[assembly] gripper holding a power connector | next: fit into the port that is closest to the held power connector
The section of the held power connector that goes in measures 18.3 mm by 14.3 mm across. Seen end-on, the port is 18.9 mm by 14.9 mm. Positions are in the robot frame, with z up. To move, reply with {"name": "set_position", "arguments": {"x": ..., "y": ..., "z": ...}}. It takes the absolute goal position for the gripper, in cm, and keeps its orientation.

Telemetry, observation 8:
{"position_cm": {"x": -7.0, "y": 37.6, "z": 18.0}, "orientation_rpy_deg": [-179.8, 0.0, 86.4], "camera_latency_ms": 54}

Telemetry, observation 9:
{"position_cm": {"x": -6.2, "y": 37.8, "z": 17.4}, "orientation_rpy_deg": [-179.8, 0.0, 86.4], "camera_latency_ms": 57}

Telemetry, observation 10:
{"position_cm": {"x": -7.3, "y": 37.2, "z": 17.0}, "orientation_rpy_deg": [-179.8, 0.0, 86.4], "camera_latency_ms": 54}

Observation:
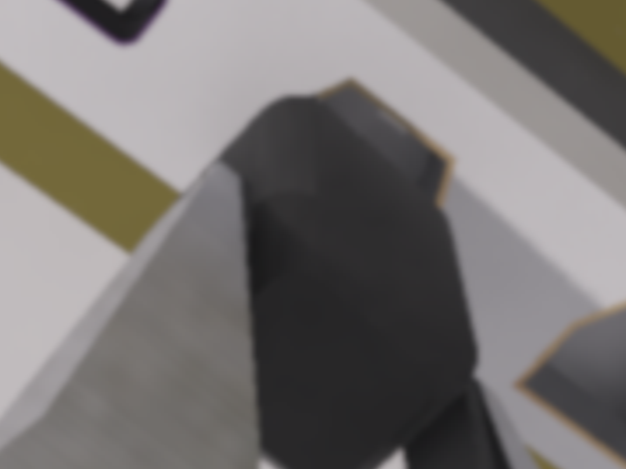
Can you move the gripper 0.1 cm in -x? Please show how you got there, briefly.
Now at {"x": -7.3, "y": 37.2, "z": 17.0}
Move by {"x": -0.1, "y": 0.0, "z": 0.0}
x: -7.3 - 0.1 = -7.4
y: 37.2 + 0.0 = 37.2
z: 17.0 + 0.0 = 17.0
Final answer: {"name": "set_position", "arguments": {"x": -7.4, "y": 37.2, "z": 17.0}}
